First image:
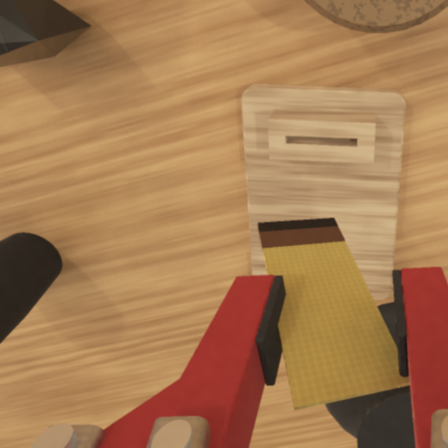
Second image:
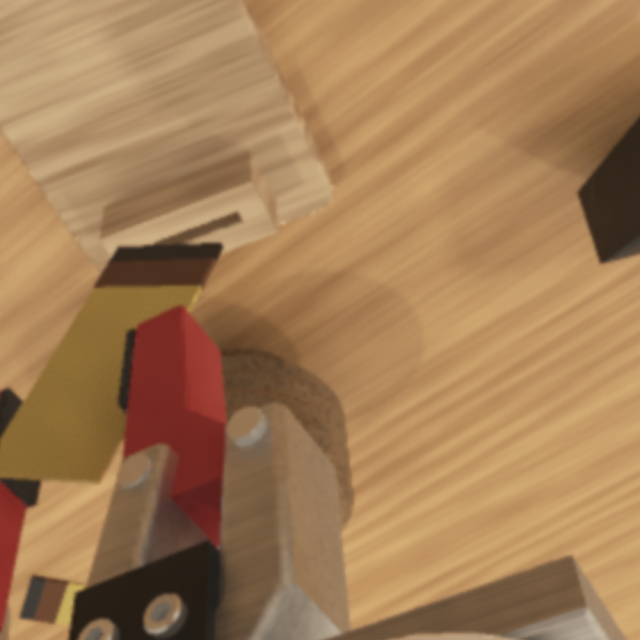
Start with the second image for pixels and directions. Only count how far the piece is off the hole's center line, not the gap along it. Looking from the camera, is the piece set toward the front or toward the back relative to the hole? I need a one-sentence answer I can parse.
It is set toward the front.

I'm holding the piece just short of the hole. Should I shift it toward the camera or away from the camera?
I should shift it away from the camera.

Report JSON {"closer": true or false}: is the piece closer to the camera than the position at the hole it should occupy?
{"closer": true}

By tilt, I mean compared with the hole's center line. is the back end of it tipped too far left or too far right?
left

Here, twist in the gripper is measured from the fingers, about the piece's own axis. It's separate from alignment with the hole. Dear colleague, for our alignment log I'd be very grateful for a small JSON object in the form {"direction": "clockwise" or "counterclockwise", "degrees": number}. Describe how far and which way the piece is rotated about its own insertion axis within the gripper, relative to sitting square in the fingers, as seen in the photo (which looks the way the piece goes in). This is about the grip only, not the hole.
{"direction": "clockwise", "degrees": 13}

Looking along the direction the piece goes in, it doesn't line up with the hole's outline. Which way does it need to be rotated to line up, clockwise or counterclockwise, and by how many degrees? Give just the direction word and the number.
counterclockwise 6

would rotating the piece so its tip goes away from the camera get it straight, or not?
yes

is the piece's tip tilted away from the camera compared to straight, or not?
no

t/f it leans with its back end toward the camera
false

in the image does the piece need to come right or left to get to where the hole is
right

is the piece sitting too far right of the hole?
no
